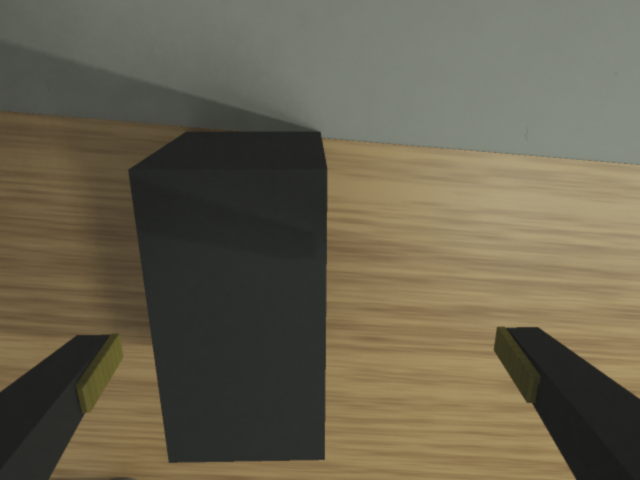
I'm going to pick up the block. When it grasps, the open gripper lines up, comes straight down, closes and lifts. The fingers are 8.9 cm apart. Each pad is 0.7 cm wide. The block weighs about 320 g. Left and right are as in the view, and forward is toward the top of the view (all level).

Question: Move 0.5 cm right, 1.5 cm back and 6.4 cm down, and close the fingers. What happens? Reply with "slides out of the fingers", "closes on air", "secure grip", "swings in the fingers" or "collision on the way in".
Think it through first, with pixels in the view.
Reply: Open fingertips: (201, 282) and (439, 278)
Their height above the table: 3.1 cm
Way in: a finger hits the block at (173, 343).
Answer: collision on the way in

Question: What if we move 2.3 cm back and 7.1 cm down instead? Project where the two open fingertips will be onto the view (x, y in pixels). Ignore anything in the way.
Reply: (194, 293) and (422, 289)

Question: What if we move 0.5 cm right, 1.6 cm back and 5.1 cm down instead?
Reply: (195, 302) and (449, 297)

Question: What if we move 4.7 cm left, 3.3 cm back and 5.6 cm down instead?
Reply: (59, 339) and (303, 335)

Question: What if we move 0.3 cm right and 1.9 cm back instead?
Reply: (146, 408) and (497, 400)

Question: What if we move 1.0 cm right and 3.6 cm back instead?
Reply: (181, 462) and (515, 454)

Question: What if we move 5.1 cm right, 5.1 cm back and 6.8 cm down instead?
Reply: (326, 357) and (543, 353)

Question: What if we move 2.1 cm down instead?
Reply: (148, 304) and (467, 298)

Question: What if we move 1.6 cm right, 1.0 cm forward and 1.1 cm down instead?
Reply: (195, 286) and (544, 280)
